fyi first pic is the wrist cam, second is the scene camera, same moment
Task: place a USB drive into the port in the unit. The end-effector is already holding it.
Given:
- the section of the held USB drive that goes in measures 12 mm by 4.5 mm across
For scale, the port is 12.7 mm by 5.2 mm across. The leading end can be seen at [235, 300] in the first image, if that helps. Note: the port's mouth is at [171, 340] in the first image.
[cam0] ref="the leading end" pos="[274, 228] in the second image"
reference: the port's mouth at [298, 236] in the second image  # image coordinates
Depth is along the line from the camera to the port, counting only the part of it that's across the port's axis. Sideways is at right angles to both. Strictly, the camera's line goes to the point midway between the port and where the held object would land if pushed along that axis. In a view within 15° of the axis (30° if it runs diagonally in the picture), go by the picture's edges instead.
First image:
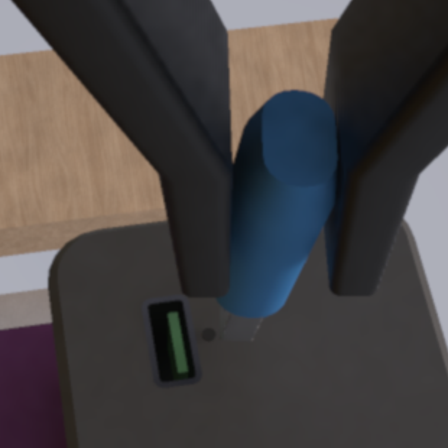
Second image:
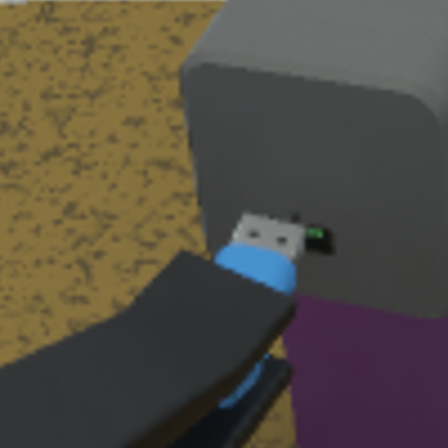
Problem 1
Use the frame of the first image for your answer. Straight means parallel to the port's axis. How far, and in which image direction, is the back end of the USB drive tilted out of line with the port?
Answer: 6° to the right
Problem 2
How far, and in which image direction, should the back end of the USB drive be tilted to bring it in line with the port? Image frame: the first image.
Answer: 6° to the left
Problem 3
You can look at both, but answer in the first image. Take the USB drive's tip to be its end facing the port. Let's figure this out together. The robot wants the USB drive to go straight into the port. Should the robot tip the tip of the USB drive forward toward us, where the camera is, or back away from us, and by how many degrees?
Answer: Forward toward us, 6 degrees.
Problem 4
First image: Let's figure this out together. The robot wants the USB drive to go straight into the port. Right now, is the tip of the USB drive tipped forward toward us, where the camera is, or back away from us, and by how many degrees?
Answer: Back away from us, 6 degrees.
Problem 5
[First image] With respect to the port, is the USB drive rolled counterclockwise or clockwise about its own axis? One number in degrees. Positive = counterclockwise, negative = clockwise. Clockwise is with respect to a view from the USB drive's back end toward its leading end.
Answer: -9
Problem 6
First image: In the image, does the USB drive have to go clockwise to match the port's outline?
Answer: No.
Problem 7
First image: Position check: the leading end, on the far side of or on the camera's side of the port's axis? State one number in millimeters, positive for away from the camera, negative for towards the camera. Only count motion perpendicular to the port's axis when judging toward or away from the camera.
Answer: +2.4
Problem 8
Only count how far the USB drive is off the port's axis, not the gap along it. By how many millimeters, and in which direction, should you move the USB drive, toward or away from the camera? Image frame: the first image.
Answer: 2.4 mm toward the camera
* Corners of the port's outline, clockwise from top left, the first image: [146, 304], [182, 299], [196, 377], [160, 383]
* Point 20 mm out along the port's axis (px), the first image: [171, 270]
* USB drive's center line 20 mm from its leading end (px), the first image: [259, 239]
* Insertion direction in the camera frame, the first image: [-0.04, 0.47, 0.88]
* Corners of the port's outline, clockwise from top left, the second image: [265, 220], [328, 231], [331, 252], [268, 241]
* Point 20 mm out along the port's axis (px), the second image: [258, 305]
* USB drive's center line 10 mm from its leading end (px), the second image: [260, 261]
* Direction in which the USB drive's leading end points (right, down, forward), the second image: [0.28, -0.59, 0.75]
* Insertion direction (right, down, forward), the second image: [0.39, -0.64, 0.66]
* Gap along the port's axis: 8.6 mm
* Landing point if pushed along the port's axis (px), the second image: [291, 199]
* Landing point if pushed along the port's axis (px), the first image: [232, 329]
